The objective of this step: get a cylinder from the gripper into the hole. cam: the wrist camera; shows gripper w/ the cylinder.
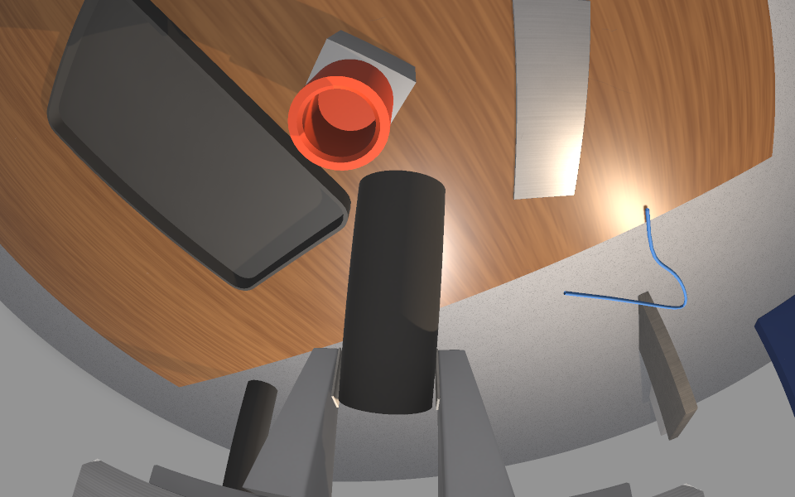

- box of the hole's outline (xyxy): [301, 90, 375, 158]
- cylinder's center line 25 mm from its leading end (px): (395, 275)
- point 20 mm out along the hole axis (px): (325, 152)
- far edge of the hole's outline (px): (331, 158)
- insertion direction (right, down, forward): [0.03, -0.68, 0.74]
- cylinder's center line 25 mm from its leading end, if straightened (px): (399, 247)
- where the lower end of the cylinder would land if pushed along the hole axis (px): (403, 152)
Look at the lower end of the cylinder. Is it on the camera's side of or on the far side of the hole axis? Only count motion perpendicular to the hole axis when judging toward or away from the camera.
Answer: far side
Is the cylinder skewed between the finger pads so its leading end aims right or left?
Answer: right
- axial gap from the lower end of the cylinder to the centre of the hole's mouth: 24 mm
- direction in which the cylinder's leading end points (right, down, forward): [0.08, -0.97, 0.22]
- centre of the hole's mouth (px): (337, 125)
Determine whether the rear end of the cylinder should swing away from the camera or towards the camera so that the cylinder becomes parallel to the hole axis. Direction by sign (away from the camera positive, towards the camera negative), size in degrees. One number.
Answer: -34
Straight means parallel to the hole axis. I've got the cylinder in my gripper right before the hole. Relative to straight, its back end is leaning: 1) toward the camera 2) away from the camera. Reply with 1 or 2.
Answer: 2
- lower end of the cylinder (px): (402, 189)
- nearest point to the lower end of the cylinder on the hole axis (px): (322, 158)
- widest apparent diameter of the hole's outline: 75 px
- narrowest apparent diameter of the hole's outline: 68 px
